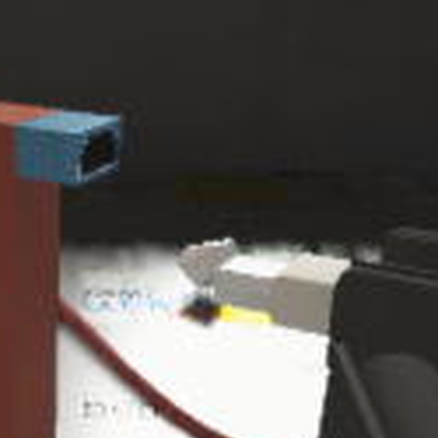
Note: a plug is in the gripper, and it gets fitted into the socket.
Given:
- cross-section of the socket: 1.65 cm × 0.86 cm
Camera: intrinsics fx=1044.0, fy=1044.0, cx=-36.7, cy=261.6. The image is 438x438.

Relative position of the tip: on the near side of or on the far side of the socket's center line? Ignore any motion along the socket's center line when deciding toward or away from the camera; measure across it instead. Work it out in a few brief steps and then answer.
Tip at (226, 278), socket at (99, 151)
Gap along the axis ≈ 26.8 mm
Pushed straight in, it lands at (124, 257)
Its miss has a component of 44.1 px to the far side
Scale that way ≈ 1.94 px/mm
Offset = 44.1 / 1.94 = 22.7 mm
=> Far side
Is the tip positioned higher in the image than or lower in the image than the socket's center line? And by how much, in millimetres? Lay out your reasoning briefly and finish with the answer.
Tip at (226, 278), socket at (99, 151)
Gap along the axis ≈ 26.8 mm
Pushed straight in, it lands at (124, 257)
Its miss has a component of 99.7 px toward the bottom of the picture
Scale that way ≈ 4.22 px/mm
Offset = 99.7 / 4.22 = 23.6 mm
=> Lower, 23.6 mm
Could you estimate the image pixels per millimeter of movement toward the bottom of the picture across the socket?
4.4
